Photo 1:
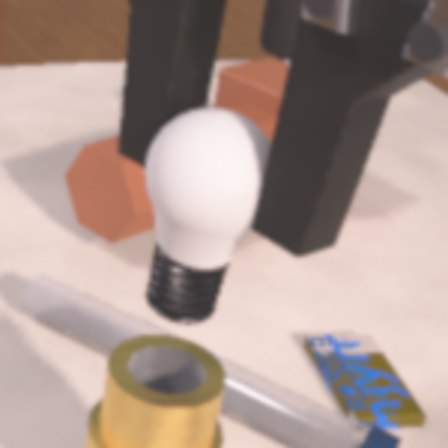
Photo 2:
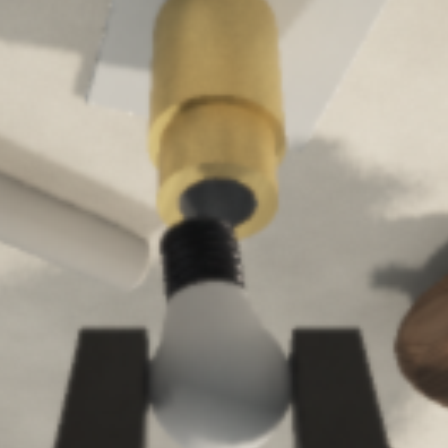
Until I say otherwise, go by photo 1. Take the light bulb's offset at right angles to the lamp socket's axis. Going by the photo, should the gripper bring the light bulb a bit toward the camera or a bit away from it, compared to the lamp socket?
A bit toward the camera, 5.0 mm.

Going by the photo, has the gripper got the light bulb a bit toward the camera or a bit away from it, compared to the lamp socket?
A bit away from the camera, 5.0 mm.

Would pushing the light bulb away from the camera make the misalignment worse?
Yes

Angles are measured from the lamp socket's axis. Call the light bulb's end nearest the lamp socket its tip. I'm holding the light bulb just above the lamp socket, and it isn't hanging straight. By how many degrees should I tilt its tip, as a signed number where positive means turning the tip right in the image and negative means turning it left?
4°

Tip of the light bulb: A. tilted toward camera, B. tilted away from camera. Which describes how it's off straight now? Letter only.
B
